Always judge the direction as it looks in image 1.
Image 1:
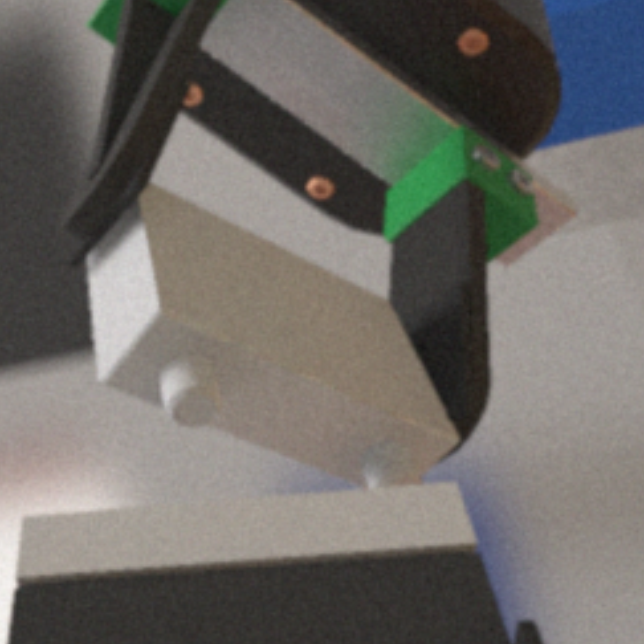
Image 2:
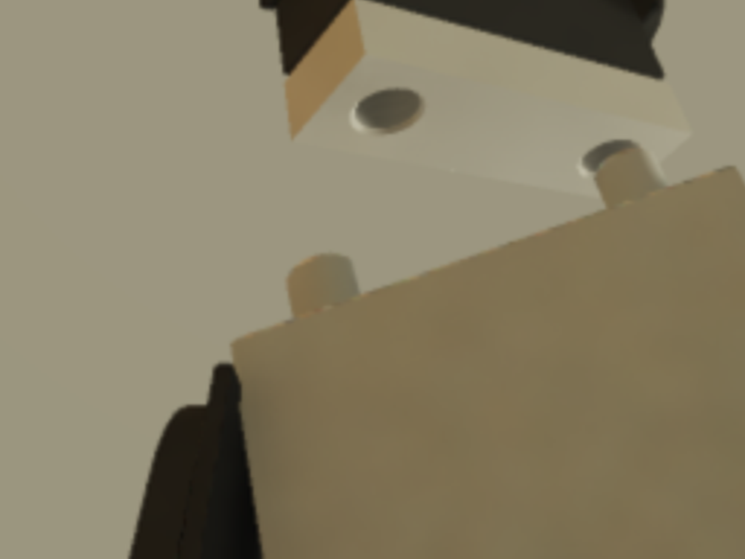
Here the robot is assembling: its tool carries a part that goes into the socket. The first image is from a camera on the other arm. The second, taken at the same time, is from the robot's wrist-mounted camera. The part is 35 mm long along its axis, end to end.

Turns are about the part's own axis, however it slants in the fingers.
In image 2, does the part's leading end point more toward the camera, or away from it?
away
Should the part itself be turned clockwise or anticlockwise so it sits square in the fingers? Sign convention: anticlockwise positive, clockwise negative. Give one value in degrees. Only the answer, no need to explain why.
-2
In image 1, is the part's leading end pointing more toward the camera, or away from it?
toward
